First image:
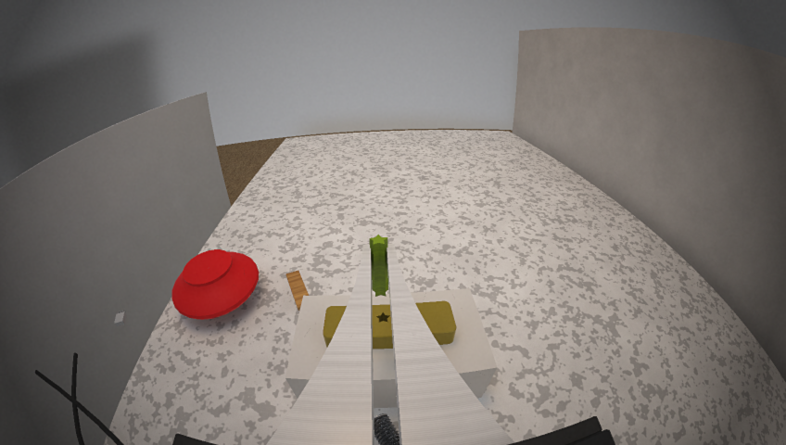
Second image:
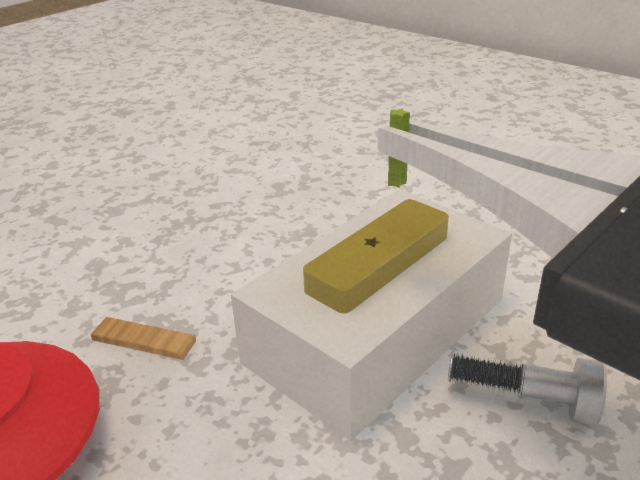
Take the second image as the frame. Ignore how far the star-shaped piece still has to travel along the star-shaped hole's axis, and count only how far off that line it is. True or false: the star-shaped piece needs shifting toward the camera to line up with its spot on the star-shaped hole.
False
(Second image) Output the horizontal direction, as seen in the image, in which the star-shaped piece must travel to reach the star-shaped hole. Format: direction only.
left
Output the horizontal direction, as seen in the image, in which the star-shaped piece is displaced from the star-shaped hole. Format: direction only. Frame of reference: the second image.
right
